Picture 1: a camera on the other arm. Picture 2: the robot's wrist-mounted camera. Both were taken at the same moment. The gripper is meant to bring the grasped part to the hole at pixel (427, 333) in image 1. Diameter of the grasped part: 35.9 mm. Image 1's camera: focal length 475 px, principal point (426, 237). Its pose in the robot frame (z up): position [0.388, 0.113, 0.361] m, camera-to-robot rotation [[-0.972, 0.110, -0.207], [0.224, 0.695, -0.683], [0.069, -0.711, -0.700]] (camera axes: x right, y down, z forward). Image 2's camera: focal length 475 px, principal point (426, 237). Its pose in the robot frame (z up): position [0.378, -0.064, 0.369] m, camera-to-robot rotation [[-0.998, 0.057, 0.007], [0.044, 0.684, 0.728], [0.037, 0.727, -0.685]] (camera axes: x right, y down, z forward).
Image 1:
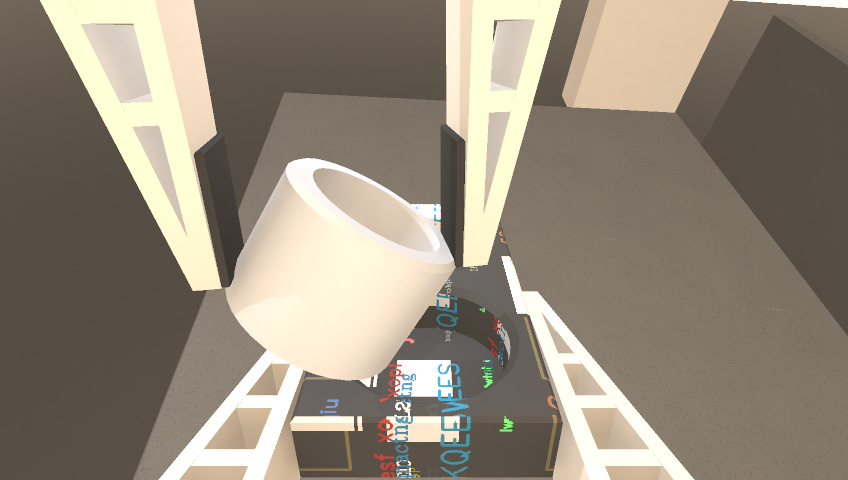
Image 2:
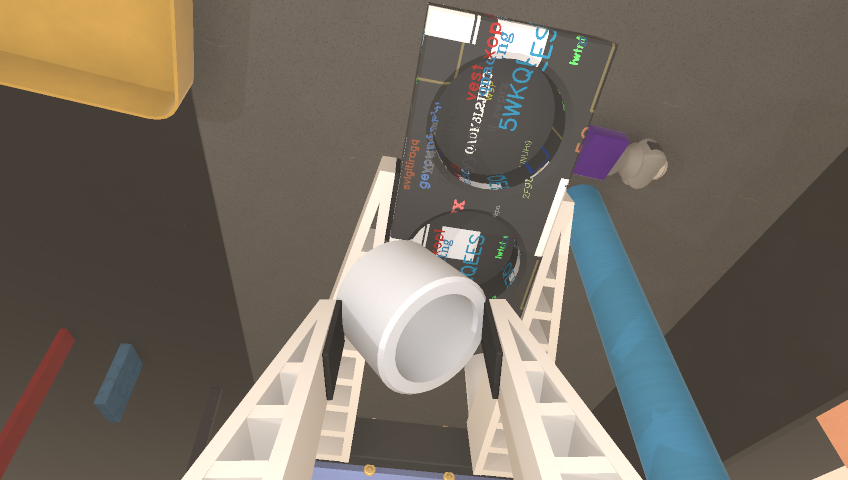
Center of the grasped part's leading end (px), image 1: (314, 312)
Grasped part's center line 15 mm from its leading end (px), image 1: (351, 253)
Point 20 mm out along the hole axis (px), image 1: (427, 256)
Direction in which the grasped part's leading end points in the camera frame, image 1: [-0.53, 0.80, 0.27]
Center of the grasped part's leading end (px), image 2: (389, 294)
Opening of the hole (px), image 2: (463, 265)
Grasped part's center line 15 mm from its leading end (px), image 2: (416, 319)
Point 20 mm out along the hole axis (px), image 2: (470, 303)
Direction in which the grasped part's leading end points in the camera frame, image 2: [-0.56, -0.38, 0.73]
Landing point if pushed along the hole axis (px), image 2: (391, 273)
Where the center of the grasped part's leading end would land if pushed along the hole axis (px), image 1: (320, 355)
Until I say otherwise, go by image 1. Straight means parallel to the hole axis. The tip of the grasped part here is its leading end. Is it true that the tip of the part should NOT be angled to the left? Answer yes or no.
yes
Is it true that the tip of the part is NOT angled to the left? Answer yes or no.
no
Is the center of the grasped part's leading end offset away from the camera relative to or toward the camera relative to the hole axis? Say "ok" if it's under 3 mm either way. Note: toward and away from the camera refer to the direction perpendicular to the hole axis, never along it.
Toward
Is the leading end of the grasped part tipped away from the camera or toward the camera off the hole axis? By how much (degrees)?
4.2 degrees toward
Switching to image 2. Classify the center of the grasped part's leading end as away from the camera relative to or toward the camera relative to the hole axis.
Away
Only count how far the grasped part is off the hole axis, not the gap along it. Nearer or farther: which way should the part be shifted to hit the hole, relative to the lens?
Nearer
